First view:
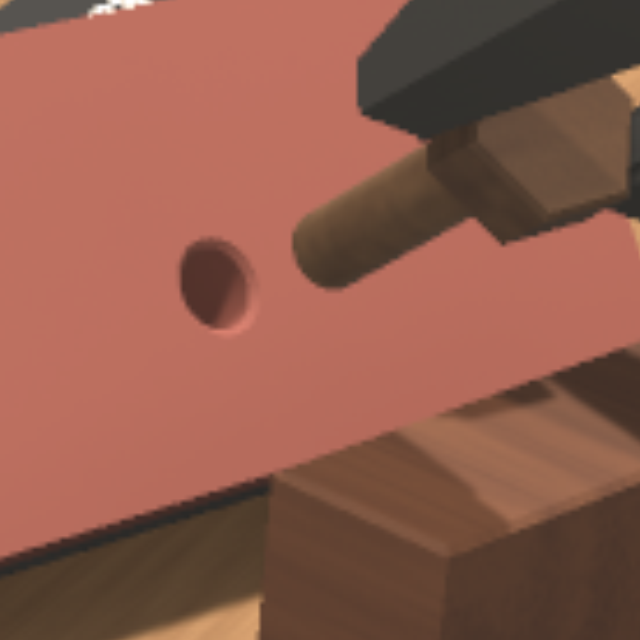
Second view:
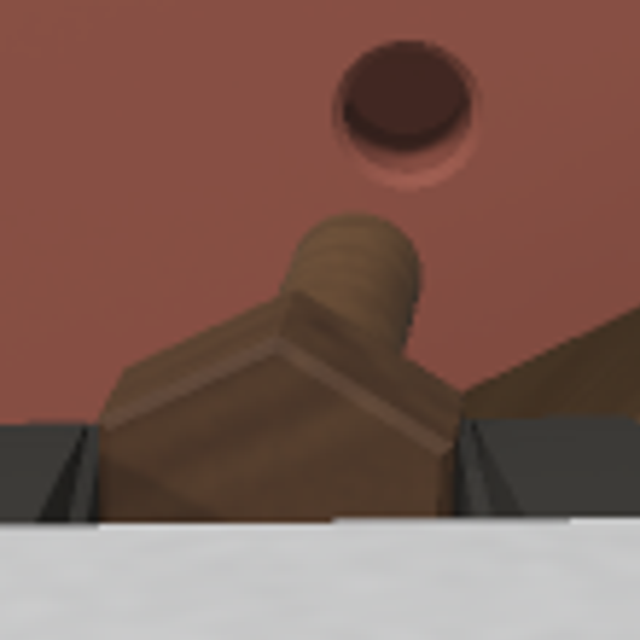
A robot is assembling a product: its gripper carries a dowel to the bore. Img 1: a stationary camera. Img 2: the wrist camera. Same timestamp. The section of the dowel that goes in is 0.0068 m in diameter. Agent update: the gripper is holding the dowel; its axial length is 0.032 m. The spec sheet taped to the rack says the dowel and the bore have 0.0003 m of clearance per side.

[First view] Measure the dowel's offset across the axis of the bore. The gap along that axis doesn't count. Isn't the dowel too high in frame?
No
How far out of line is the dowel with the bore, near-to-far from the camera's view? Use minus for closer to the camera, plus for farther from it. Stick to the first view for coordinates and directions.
-4.1 mm
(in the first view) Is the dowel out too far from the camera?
No
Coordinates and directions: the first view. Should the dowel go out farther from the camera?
Yes
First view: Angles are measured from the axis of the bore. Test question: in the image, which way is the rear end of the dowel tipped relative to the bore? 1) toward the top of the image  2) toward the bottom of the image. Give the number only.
1
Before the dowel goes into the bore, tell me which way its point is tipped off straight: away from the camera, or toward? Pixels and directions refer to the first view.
Away
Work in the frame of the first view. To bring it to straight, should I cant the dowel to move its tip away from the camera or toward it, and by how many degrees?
Tip toward the camera, 5°
